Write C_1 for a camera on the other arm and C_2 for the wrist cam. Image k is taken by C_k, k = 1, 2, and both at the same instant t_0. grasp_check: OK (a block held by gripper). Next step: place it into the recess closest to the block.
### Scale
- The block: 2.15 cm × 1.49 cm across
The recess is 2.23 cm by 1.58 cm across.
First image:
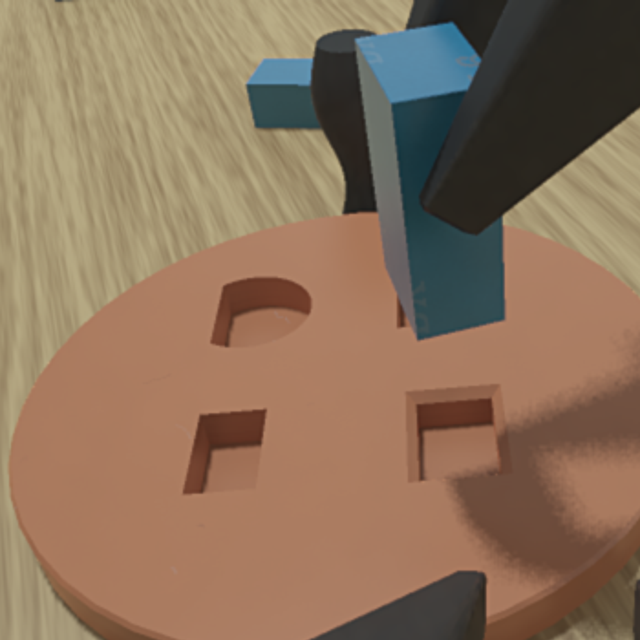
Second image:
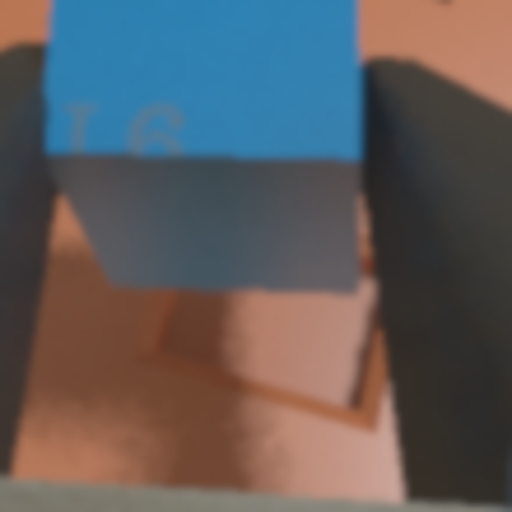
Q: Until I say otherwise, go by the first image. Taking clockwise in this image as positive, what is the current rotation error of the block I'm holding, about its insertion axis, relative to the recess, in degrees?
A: -14°
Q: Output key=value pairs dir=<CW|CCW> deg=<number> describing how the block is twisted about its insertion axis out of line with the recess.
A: dir=CCW deg=14
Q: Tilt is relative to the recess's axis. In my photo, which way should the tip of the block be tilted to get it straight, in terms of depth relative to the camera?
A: Toward the camera
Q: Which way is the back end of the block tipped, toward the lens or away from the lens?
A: Toward the lens
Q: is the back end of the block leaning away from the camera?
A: no
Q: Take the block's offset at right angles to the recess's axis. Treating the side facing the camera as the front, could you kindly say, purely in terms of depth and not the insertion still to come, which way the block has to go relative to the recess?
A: Toward the back
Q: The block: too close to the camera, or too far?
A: Too close
